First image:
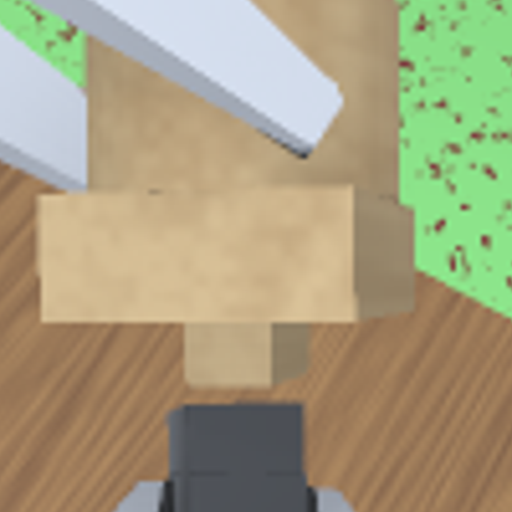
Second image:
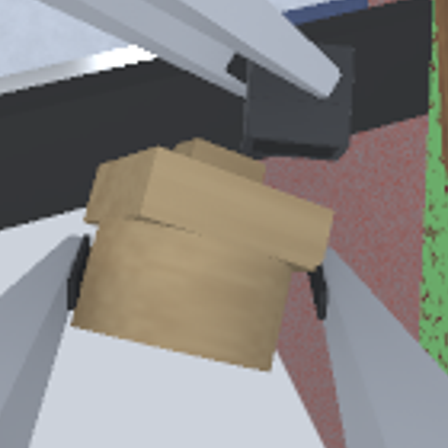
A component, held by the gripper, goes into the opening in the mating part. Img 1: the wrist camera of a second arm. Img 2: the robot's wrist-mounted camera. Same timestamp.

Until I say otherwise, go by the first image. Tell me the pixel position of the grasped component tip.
(250, 379)
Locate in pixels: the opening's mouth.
(231, 407)
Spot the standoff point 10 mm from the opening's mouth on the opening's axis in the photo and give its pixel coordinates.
(229, 337)
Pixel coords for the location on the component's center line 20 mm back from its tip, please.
(248, 222)
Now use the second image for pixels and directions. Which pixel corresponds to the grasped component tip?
(221, 153)
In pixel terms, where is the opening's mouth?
(293, 149)
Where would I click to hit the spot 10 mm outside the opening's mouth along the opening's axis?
(291, 190)
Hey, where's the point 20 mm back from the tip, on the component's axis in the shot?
(201, 235)
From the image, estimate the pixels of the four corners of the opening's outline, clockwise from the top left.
(254, 139), (339, 147), (330, 158), (251, 151)
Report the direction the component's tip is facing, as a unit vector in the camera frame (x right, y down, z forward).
[0.22, -0.95, 0.21]
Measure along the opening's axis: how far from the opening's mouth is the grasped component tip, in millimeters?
2.7 mm
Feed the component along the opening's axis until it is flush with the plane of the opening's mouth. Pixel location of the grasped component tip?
(222, 142)
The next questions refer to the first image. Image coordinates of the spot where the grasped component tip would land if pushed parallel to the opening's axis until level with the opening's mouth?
(251, 400)
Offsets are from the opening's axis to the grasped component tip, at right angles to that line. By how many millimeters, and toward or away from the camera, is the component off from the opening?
16.9 mm toward the camera.
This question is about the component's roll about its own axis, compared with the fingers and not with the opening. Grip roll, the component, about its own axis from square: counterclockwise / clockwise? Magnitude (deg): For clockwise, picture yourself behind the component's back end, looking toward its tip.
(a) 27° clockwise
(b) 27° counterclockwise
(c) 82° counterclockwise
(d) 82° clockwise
a
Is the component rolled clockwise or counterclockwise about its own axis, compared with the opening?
clockwise
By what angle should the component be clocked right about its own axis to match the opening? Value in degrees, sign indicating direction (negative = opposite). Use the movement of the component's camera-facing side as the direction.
26
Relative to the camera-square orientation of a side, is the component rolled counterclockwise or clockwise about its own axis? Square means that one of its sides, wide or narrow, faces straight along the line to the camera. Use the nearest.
clockwise
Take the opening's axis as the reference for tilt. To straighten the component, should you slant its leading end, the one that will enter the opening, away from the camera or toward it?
toward
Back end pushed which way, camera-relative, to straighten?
Away from the camera.
